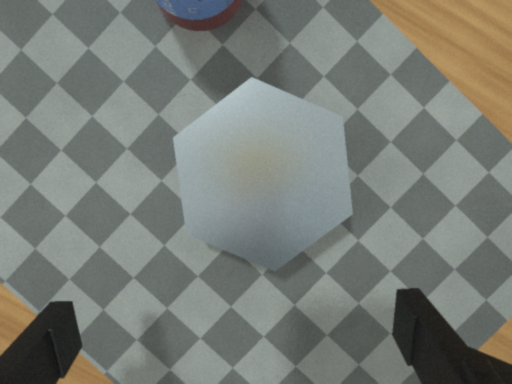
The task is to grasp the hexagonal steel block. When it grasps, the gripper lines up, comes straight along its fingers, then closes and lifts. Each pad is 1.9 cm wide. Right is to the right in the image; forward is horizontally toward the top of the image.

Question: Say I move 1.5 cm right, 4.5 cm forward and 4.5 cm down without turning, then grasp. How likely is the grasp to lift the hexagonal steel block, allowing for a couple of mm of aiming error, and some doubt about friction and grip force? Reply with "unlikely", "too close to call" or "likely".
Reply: likely
